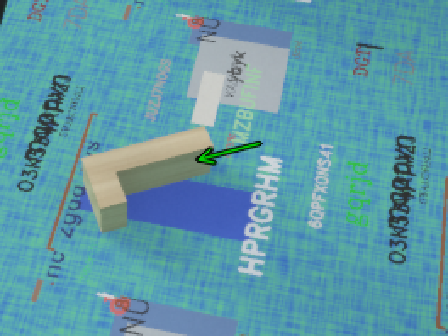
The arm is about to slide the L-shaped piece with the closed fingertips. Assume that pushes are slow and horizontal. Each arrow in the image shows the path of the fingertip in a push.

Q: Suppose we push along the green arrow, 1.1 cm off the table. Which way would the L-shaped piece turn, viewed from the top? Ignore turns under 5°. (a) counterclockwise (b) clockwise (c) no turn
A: c
